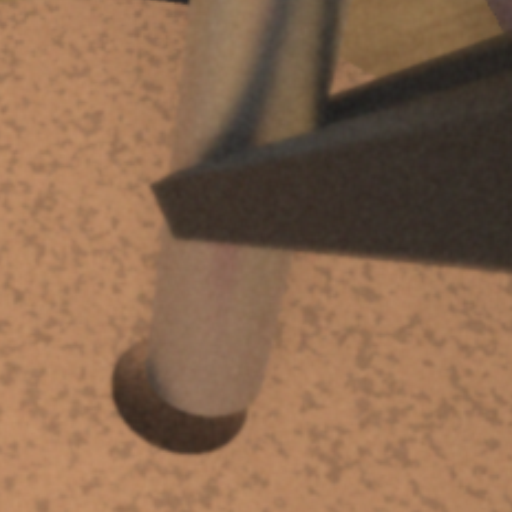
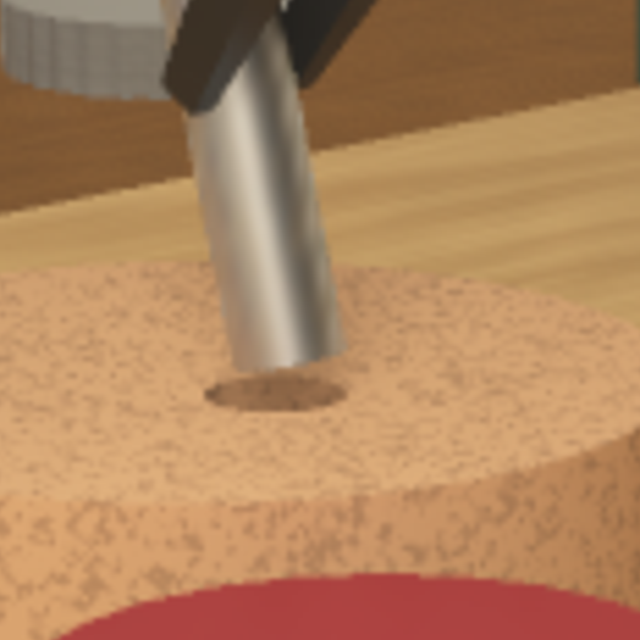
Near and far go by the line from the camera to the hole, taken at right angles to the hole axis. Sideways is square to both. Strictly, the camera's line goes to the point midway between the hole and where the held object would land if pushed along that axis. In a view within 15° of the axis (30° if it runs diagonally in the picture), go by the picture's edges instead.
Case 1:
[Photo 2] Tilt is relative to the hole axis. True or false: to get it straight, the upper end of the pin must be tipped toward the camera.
True
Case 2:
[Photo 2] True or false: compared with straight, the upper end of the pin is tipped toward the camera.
False
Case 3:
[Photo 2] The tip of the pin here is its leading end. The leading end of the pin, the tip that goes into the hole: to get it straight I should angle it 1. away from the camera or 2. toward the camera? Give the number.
1
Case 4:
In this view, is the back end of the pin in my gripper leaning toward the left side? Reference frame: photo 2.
Yes
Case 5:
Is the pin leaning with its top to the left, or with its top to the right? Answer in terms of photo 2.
Top to the left
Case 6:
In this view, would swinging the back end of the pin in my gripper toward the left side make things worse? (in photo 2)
Yes
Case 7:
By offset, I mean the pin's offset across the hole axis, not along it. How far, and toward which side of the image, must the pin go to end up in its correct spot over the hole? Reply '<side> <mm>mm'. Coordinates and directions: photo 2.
left 1.6mm
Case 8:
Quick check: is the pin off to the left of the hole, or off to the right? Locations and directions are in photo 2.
It's off to the right.
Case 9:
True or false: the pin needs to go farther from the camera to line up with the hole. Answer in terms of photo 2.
False
